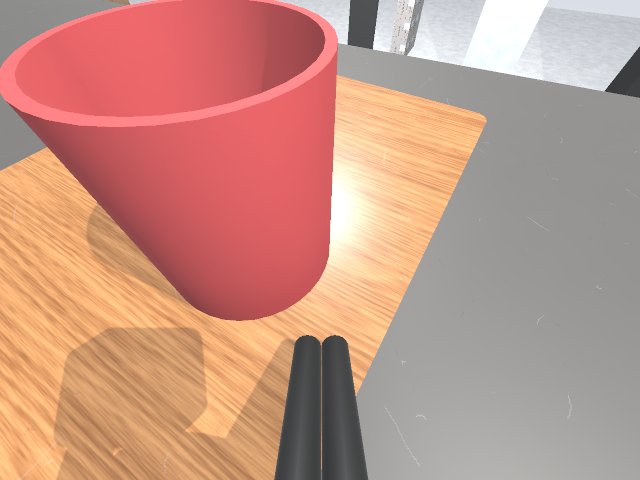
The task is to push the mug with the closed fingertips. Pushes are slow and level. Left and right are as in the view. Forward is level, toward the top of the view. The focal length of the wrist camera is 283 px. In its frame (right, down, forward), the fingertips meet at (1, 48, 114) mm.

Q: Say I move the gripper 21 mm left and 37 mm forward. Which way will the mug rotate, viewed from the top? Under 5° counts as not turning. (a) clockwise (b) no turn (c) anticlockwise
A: b
